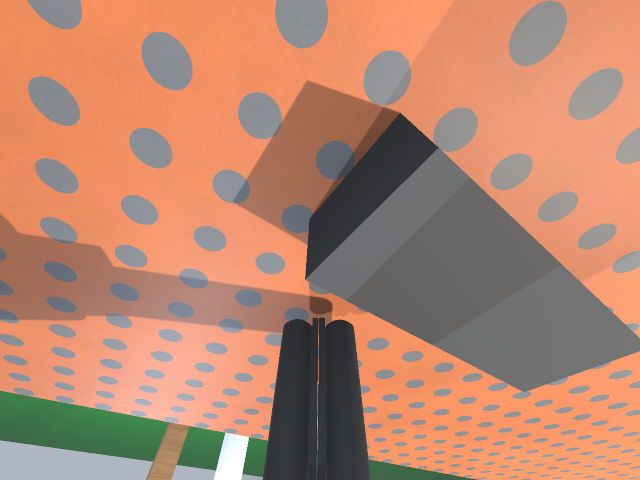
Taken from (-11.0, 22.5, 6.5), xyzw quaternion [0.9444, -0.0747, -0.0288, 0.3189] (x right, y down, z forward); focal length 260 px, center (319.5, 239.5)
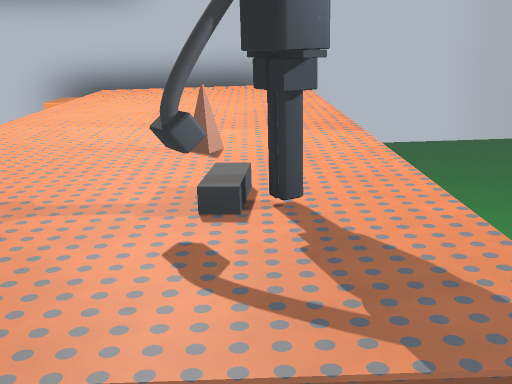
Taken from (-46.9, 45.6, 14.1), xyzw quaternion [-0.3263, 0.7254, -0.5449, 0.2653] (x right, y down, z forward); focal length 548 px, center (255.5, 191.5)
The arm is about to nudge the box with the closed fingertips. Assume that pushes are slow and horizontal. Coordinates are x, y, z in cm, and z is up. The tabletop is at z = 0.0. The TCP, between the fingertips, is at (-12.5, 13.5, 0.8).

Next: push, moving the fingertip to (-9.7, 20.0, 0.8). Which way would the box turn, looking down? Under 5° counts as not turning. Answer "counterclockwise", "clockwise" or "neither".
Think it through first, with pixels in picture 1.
The push goes from (318, 335) to (393, 165).
In picture 1, it goes mostly up.
The center of mass is at (475, 281). Projected to the push's height, it's at (467, 270).
The push's line passes left of the center of mass.
Pushing up, left of the center of mass, turns it clockwise.
Answer: clockwise
